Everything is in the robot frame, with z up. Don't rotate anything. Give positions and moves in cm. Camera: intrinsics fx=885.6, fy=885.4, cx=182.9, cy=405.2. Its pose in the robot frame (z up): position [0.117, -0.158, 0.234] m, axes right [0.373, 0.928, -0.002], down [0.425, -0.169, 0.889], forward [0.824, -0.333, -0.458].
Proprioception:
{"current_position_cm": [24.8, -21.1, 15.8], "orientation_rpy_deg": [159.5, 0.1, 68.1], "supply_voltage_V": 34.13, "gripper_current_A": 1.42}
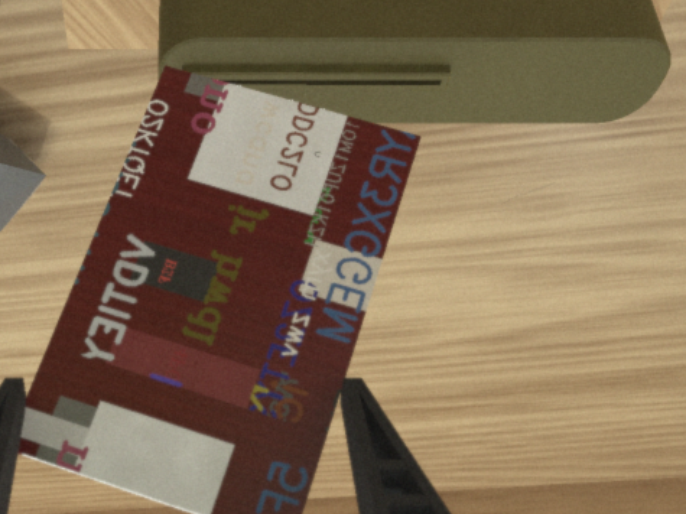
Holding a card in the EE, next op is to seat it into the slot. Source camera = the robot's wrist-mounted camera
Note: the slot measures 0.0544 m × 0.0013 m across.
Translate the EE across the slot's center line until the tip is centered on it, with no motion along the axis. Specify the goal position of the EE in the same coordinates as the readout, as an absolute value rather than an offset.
[25.8, -20.7, 15.8]

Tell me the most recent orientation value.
[159.5, 0.1, 68.1]
